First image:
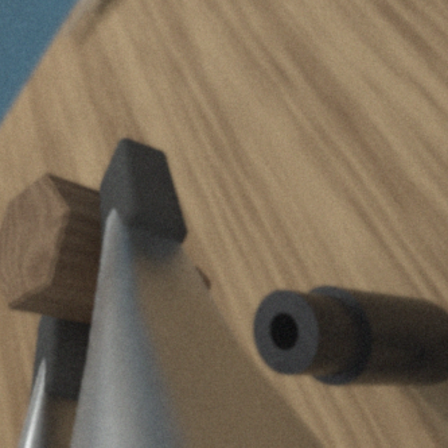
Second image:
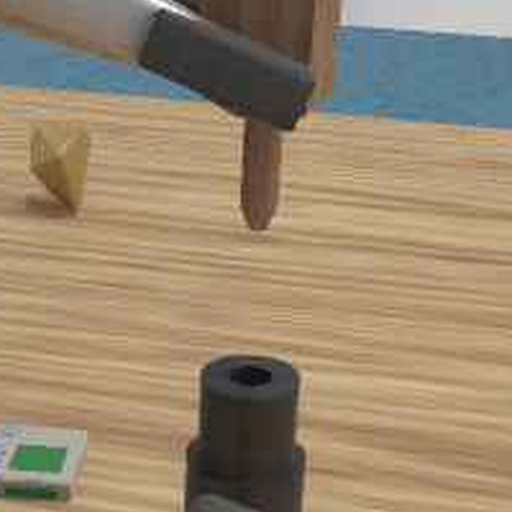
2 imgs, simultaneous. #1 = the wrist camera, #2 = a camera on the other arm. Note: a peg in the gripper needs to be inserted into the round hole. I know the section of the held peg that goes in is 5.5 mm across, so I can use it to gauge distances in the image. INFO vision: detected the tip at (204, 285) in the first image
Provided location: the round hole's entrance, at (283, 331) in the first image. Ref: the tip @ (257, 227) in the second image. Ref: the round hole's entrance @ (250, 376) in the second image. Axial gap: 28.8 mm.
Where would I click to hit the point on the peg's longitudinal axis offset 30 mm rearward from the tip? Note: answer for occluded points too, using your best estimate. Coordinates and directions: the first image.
(63, 248)

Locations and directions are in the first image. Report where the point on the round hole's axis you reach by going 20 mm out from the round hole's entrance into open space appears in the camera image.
(212, 326)

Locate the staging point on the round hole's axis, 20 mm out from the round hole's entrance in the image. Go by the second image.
(256, 259)

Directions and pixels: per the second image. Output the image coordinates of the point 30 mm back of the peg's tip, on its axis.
(269, 20)

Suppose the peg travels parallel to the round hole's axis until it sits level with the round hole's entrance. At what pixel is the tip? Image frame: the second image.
(248, 402)

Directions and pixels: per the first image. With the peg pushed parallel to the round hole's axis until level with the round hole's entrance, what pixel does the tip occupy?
(311, 297)

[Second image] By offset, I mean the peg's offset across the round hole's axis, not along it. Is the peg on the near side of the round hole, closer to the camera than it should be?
Yes

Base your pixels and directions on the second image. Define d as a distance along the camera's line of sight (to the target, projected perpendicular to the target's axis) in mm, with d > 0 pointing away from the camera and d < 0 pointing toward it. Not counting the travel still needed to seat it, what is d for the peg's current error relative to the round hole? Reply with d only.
-9.6

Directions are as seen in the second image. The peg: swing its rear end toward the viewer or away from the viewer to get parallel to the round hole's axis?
Away

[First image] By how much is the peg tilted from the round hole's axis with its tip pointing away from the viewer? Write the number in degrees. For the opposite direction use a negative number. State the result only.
4.6
